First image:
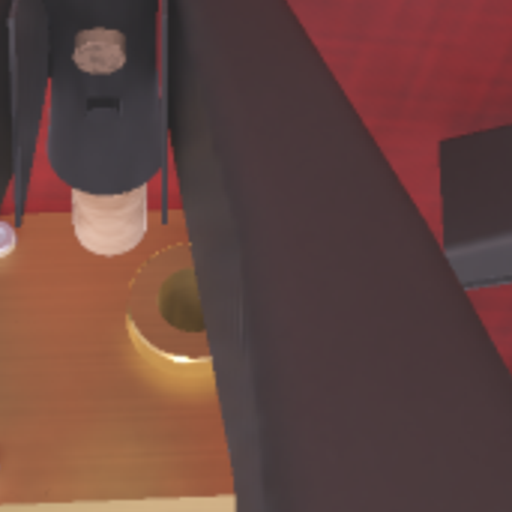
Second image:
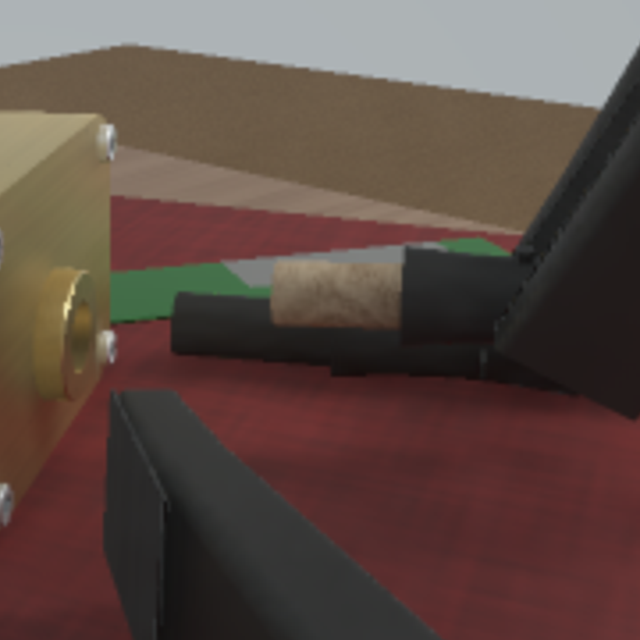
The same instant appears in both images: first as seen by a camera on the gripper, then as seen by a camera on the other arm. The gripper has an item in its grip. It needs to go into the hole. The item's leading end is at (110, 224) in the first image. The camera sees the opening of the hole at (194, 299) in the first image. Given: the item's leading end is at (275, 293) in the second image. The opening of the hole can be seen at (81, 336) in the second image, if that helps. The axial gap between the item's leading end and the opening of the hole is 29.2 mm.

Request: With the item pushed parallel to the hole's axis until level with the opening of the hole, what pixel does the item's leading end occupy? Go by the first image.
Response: (115, 332)

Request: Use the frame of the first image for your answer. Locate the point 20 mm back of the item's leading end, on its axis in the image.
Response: (107, 143)

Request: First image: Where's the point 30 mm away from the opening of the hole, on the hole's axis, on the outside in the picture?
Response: (197, 187)

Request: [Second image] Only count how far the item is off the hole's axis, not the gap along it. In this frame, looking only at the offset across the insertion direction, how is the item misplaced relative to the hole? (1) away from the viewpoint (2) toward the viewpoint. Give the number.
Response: 1

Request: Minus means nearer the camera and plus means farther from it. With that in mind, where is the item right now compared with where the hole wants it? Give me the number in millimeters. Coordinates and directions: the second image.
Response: +10 mm

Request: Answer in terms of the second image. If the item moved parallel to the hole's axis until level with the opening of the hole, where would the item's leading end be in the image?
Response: (100, 280)

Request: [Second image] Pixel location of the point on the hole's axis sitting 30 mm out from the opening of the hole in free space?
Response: (268, 352)

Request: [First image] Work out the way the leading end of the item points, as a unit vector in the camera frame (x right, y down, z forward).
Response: [-0.06, 0.71, 0.71]

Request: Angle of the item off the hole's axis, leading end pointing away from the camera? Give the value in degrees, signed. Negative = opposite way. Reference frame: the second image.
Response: +1

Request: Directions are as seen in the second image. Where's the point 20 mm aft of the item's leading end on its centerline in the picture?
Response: (403, 296)

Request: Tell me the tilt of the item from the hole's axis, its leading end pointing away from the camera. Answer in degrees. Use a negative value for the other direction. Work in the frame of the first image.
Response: +3
